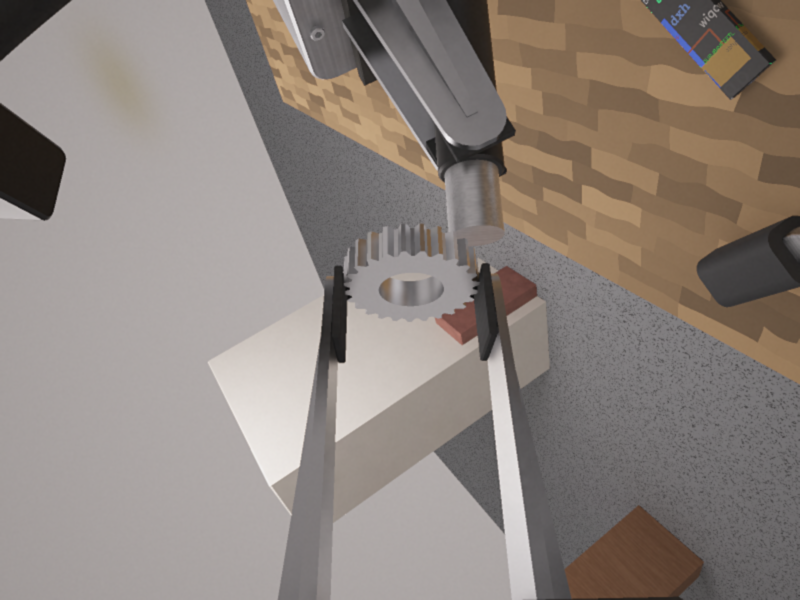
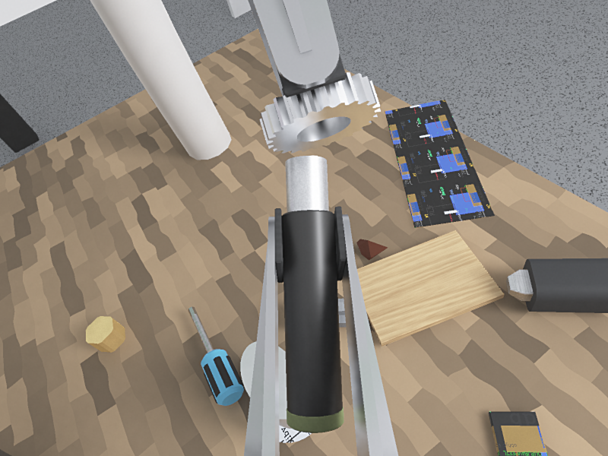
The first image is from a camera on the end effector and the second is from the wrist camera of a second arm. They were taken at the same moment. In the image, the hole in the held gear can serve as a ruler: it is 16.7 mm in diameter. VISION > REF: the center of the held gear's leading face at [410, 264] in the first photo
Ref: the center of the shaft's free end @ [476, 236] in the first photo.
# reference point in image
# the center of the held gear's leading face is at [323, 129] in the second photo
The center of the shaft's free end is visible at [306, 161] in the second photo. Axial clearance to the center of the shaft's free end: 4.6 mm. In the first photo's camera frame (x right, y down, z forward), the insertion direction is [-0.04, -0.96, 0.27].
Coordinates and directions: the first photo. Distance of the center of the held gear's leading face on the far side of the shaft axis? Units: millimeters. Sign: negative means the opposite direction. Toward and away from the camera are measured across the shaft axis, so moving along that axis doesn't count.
4.5

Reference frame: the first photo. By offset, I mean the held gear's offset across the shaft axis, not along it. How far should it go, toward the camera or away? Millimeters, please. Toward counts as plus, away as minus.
+4.5 mm

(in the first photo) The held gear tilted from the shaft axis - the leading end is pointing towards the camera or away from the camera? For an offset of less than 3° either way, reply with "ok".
away
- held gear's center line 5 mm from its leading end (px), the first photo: [411, 280]
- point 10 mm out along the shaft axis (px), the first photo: [479, 273]
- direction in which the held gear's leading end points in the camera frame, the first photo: [-0.01, -0.87, 0.50]
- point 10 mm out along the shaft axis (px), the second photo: [305, 133]
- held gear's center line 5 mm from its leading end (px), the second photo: [318, 114]
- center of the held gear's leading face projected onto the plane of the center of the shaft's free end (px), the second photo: [324, 144]
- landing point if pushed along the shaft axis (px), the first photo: [409, 247]
